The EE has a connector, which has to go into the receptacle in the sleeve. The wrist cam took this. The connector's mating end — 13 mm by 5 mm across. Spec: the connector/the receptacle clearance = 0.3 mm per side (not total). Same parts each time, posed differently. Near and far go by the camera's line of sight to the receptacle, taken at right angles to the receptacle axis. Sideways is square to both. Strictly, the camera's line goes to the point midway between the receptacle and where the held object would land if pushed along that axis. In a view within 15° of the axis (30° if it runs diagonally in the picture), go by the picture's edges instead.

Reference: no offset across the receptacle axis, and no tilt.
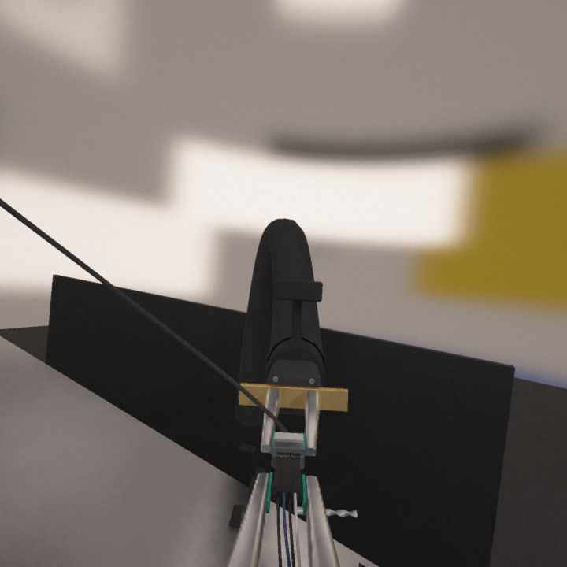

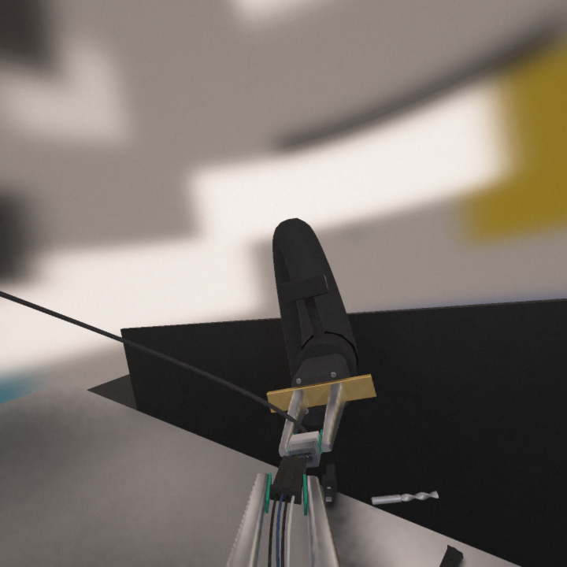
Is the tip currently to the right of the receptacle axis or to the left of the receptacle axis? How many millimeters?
2.8 mm left

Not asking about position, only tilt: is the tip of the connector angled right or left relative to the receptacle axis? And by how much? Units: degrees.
3 degrees left

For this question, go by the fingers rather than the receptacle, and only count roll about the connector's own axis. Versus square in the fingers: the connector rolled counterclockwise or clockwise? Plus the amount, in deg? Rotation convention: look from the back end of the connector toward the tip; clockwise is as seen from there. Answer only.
1 degree counterclockwise

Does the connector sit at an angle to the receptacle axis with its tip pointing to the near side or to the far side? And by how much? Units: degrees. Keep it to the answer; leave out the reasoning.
1 degree to the near side

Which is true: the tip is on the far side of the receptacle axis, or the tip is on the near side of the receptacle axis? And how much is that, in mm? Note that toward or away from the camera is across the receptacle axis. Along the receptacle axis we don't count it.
2.8 mm to the near side

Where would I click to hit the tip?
[294, 461]

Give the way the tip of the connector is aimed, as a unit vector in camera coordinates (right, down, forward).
[0.19, 0.08, 0.98]

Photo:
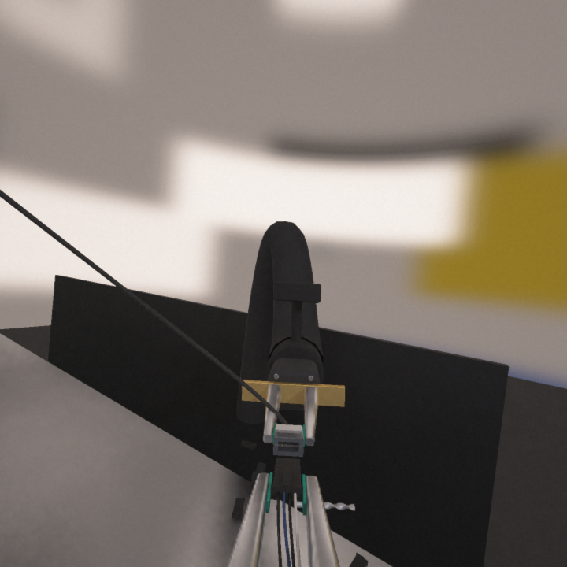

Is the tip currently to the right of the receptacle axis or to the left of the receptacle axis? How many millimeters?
0.0 mm

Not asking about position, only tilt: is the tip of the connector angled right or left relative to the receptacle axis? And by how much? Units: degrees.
0 degrees

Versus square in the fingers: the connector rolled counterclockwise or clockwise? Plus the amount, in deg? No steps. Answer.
0 degrees

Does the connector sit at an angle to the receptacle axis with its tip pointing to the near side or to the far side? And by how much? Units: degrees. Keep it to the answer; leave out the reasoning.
0 degrees

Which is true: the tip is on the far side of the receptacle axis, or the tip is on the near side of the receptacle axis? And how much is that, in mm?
0.0 mm

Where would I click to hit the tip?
[287, 463]

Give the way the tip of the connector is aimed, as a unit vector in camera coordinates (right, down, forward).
[0.03, 0.15, 0.99]

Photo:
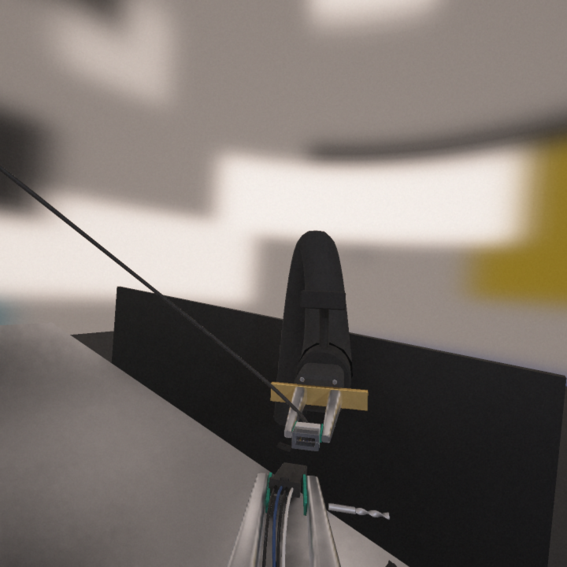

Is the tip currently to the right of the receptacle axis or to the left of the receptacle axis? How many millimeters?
1.4 mm left

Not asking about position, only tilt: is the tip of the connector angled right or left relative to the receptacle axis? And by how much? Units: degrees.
5 degrees right

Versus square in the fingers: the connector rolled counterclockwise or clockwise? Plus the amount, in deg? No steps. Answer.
2 degrees clockwise

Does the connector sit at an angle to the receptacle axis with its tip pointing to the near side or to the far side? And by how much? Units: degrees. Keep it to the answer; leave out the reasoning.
8 degrees to the far side

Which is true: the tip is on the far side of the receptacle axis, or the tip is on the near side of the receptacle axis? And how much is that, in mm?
0.5 mm to the near side

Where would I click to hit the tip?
[295, 469]

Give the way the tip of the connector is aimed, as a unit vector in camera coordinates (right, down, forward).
[0.21, 0.32, 0.92]

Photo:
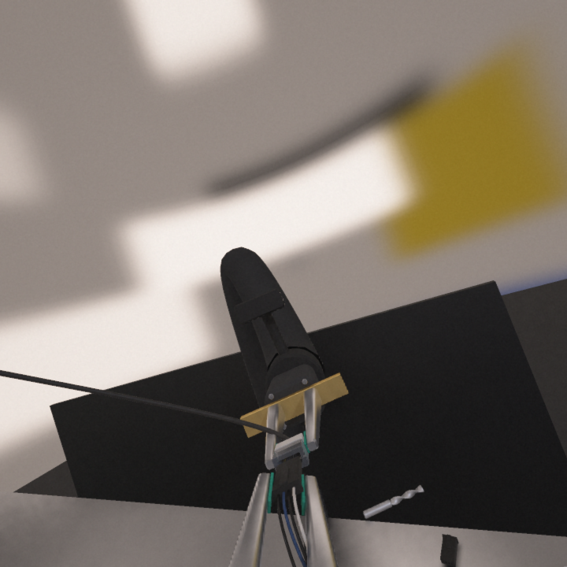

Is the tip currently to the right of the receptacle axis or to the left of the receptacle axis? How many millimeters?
0.1 mm left

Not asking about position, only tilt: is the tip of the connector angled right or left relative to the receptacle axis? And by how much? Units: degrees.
0 degrees

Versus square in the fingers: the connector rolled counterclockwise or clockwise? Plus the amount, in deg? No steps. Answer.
26 degrees counterclockwise

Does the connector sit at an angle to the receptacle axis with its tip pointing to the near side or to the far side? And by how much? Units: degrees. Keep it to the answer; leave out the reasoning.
0 degrees

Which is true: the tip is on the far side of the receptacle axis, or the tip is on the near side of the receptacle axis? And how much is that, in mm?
0.1 mm to the far side

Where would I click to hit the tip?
[289, 464]

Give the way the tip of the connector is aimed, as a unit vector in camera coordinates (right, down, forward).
[0.07, 0.21, 0.98]

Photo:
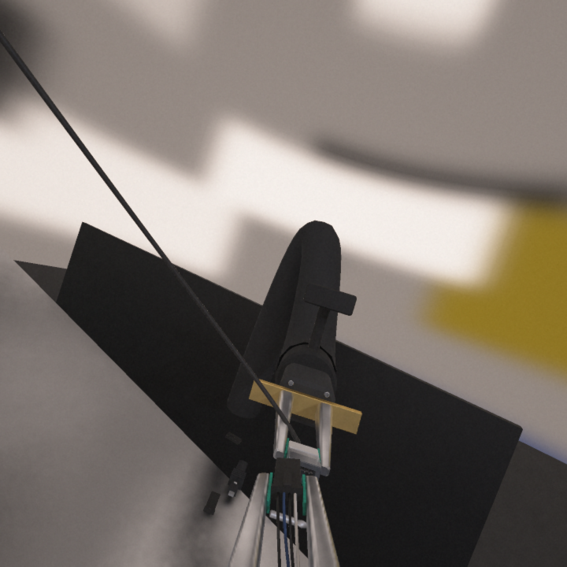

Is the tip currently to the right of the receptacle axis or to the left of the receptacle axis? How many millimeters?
7.8 mm left

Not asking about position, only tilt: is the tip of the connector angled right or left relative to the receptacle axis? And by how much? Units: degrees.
0 degrees

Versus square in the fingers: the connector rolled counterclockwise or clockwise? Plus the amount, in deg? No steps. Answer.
1 degree clockwise

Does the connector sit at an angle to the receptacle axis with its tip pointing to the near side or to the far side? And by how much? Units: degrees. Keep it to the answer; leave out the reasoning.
0 degrees

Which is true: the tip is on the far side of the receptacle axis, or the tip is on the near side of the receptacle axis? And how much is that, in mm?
4.9 mm to the near side

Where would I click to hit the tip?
[288, 463]

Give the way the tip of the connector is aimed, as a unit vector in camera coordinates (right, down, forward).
[0.03, 0.15, 0.99]
